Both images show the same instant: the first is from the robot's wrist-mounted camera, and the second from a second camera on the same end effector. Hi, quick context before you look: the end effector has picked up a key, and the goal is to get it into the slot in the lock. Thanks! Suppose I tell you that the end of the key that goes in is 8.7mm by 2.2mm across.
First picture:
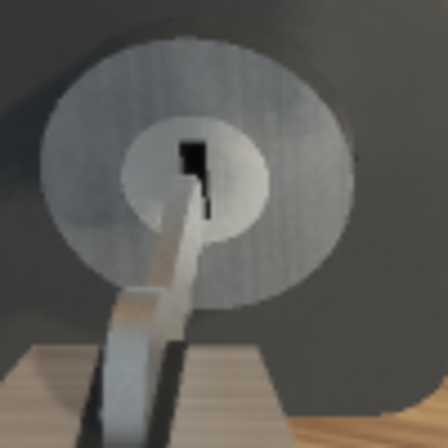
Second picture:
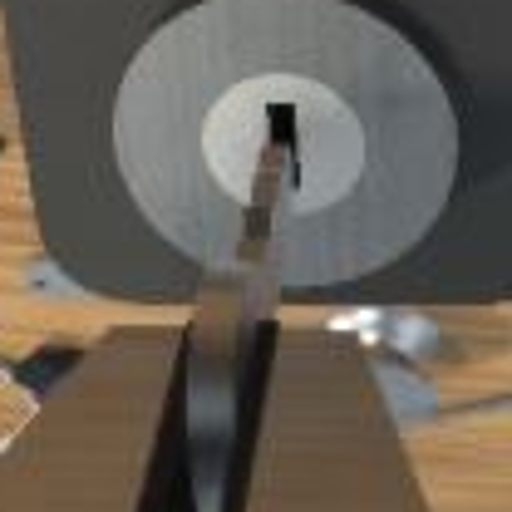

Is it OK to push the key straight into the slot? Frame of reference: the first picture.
Yes. It's lined up and straight, so guide it straight in.
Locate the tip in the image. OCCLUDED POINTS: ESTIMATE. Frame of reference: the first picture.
[191, 197]
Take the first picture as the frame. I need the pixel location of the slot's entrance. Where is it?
[195, 181]
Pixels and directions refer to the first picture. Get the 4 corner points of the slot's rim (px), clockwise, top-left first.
[179, 141], [205, 140], [210, 219], [185, 219]
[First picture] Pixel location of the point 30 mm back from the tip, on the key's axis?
[148, 391]
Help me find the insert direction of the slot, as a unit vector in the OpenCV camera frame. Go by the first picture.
[0.00, -0.52, 0.86]
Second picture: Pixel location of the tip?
[280, 164]
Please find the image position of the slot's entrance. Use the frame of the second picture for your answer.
[283, 145]
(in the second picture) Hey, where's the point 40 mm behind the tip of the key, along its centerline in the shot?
[219, 467]
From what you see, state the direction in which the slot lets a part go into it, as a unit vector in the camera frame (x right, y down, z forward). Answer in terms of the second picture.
[0.00, -0.52, 0.86]
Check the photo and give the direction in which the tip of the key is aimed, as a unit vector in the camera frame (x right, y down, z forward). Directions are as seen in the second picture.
[-0.01, -0.52, 0.86]
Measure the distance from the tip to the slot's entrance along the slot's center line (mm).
3 mm
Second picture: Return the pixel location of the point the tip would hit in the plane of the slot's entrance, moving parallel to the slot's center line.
[283, 146]
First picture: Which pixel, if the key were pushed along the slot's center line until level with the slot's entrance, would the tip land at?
[195, 180]
